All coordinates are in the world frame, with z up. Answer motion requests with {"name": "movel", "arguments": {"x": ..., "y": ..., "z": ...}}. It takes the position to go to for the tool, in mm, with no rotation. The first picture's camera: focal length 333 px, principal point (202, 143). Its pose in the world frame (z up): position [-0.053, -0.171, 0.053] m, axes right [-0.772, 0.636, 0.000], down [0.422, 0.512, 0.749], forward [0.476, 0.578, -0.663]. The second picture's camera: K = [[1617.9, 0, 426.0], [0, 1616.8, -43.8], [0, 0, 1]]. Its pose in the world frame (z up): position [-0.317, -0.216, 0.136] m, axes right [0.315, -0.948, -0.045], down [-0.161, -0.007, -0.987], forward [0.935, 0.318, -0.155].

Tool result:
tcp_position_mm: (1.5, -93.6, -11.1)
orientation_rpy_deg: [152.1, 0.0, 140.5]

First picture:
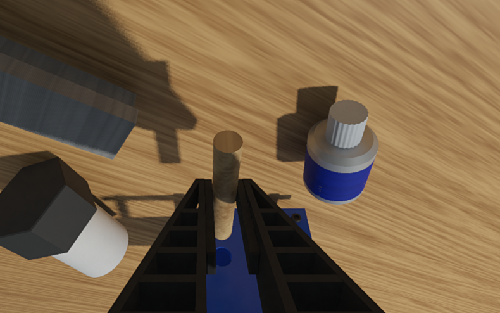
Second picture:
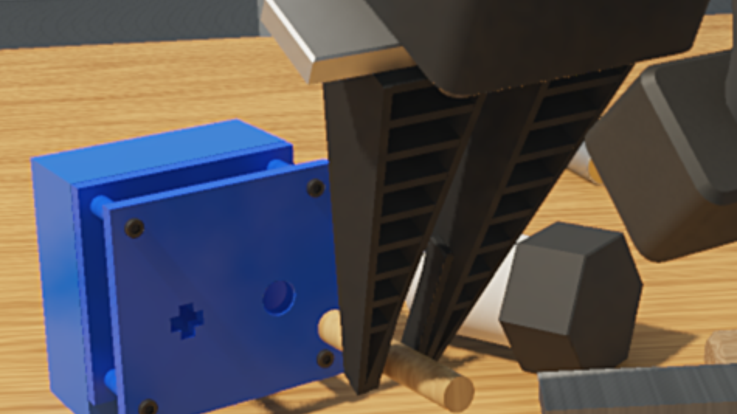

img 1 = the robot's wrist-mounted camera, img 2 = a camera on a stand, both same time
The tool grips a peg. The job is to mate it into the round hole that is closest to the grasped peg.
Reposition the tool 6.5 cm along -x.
{"name": "movel", "arguments": {"x": -63.5, "y": -93.6, "z": -11.1}}
